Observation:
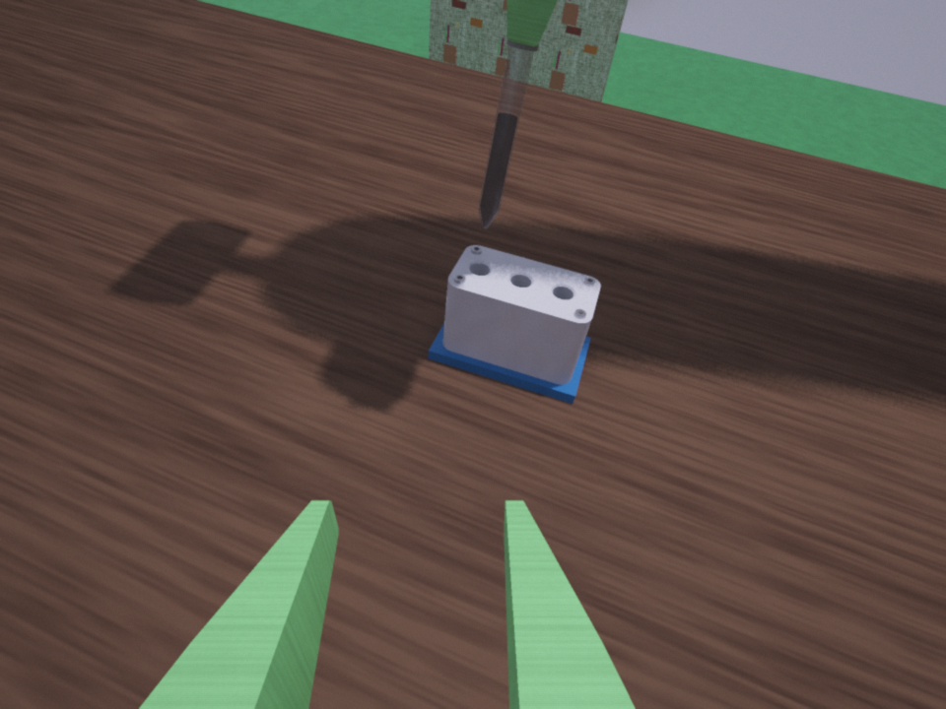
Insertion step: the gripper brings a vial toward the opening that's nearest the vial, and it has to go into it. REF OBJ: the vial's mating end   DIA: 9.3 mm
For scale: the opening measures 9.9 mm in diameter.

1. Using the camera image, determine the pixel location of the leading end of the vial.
x=484, y=227
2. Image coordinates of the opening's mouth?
x=480, y=268
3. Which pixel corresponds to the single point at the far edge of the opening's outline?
x=480, y=261
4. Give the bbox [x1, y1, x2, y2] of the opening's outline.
[469, 261, 490, 274]
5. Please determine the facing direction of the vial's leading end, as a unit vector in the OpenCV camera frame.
[-0.18, 0.79, 0.58]
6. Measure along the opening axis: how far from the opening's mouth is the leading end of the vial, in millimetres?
23 mm
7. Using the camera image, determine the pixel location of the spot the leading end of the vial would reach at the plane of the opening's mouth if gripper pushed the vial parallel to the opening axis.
x=479, y=269
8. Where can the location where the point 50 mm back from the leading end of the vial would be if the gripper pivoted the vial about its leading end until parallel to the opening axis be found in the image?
x=500, y=113
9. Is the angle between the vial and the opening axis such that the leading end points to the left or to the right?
left
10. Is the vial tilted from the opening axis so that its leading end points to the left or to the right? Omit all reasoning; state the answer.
left
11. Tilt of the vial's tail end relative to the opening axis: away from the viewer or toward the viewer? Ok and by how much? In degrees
away, 10°
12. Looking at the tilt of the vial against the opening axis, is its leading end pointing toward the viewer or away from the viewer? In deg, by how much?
toward, 10°
